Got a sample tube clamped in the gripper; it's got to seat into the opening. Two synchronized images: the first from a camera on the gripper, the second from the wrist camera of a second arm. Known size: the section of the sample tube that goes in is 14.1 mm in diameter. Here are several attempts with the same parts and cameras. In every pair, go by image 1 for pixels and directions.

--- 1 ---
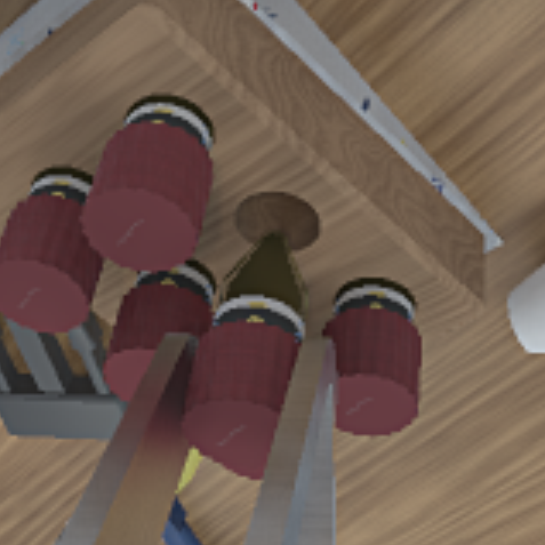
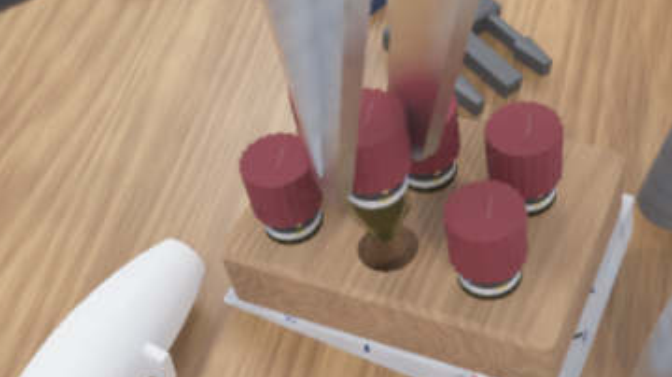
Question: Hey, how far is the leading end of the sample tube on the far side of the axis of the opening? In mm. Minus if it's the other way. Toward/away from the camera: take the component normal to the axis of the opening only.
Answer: 0.0
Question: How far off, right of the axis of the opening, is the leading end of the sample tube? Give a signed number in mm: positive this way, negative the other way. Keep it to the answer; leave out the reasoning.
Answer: 0.0
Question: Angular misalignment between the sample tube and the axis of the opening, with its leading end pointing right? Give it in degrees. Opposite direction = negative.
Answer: 0
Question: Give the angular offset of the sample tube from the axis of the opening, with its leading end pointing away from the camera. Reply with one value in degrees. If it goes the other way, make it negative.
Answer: 0
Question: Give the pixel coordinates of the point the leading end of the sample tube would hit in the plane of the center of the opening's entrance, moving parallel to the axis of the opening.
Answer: [277, 223]
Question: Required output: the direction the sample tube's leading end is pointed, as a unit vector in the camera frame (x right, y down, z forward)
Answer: [0.00, -0.66, 0.75]

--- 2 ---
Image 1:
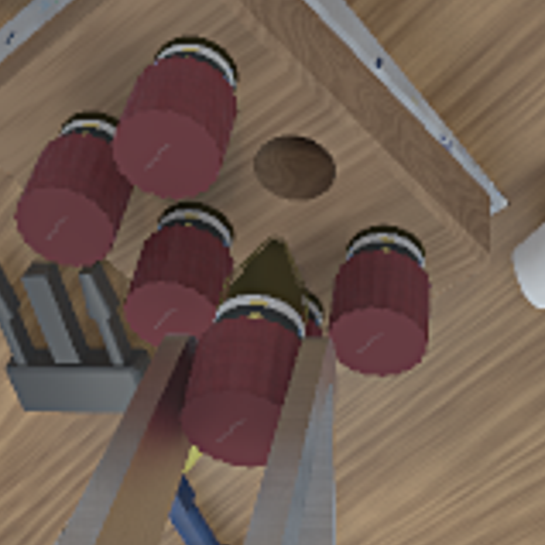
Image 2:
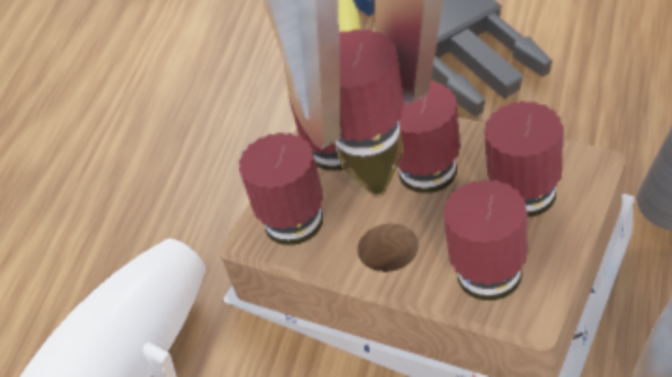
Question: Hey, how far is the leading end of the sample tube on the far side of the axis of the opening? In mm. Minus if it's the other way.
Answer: 2.4
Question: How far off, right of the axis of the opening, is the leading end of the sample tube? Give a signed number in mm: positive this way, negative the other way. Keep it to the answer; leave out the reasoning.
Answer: -0.5
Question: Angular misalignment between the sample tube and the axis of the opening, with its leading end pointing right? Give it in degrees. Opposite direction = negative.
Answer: 0
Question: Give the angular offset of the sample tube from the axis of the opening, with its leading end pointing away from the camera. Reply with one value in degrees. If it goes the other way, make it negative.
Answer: 0
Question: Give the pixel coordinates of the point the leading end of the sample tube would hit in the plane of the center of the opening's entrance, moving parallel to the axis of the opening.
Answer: [289, 178]
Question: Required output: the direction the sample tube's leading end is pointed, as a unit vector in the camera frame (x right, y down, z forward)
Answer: [0.00, -0.61, 0.79]

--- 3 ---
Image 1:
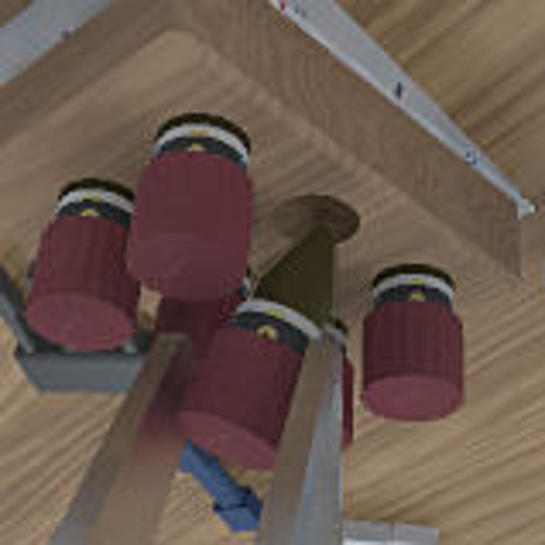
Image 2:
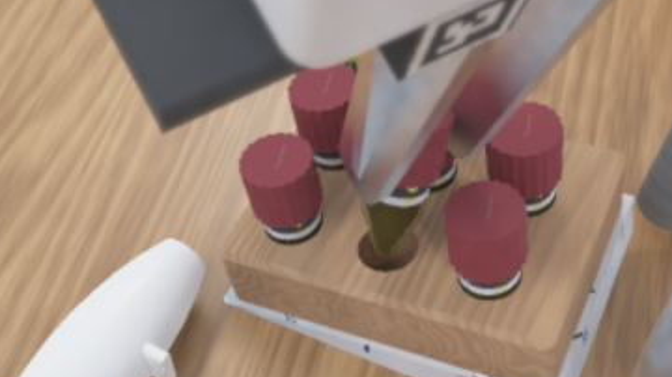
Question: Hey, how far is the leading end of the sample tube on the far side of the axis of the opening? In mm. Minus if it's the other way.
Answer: -3.0
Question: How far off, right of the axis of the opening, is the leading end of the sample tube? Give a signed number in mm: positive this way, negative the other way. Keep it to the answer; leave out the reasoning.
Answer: 2.1
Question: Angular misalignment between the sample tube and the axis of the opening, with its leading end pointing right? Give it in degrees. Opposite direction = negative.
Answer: 19
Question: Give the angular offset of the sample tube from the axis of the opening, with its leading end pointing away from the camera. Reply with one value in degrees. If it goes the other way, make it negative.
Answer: -4
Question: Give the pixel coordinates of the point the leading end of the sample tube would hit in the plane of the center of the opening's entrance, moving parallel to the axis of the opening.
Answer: [328, 211]
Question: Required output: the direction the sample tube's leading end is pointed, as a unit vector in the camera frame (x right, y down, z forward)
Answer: [0.30, -0.75, 0.59]
